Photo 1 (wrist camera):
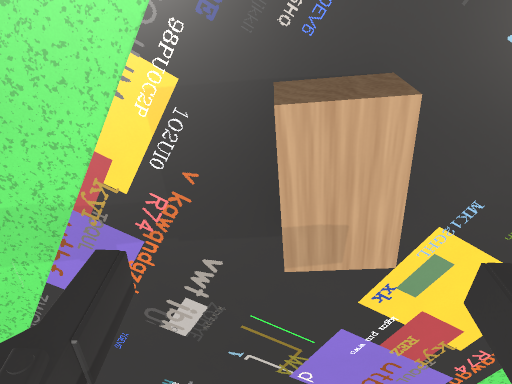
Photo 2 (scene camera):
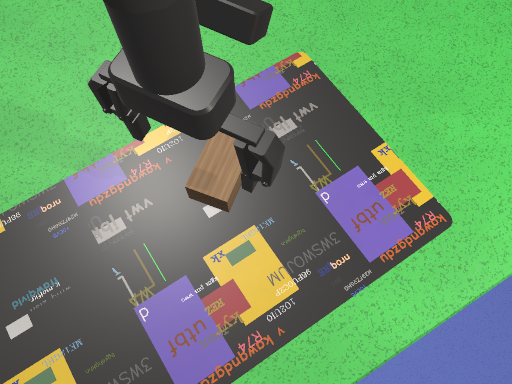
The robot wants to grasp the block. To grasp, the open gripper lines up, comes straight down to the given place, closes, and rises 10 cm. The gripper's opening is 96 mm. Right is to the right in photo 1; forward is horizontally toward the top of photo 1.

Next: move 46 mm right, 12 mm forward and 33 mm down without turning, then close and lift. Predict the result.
A finger hits the block on the way in.
